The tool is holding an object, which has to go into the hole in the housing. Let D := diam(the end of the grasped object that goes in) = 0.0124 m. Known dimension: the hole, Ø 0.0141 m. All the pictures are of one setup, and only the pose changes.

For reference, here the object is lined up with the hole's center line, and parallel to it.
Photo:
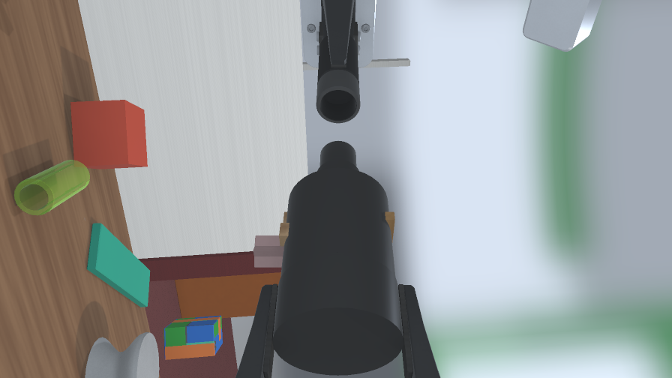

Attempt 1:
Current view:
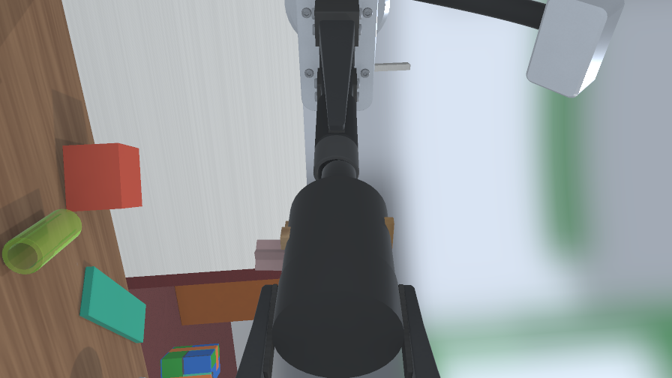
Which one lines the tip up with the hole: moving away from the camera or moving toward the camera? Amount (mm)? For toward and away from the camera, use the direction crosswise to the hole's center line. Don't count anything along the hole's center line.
5.5 mm away

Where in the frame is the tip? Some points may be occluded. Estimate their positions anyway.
(338, 174)

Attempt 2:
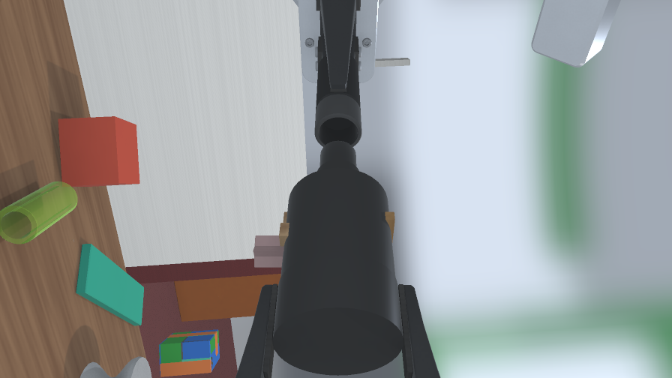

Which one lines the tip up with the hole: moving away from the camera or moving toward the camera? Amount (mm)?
0.1 mm toward

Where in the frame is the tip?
(338, 154)

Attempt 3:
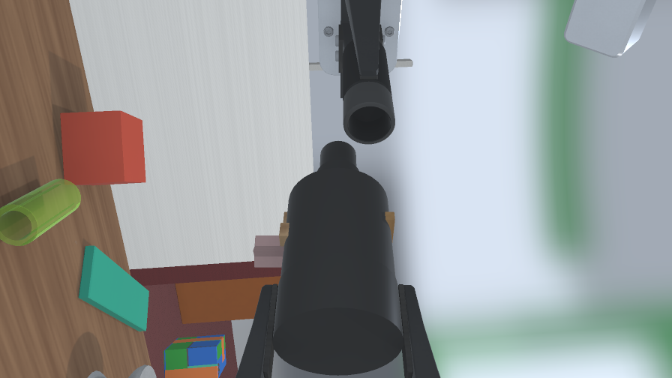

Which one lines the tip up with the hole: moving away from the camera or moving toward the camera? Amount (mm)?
12.0 mm toward

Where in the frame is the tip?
(338, 154)

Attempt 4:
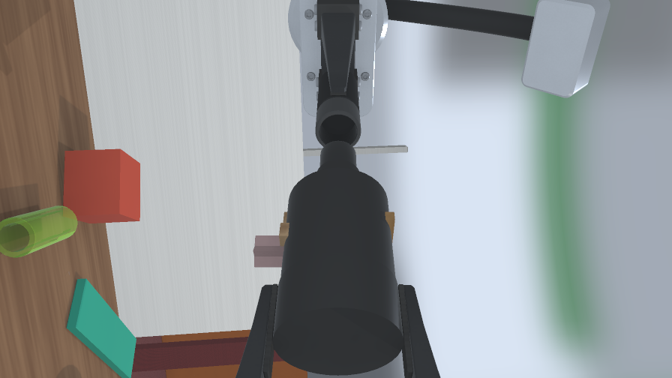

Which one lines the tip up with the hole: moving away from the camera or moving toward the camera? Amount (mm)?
0.0 mm

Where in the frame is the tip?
(338, 154)
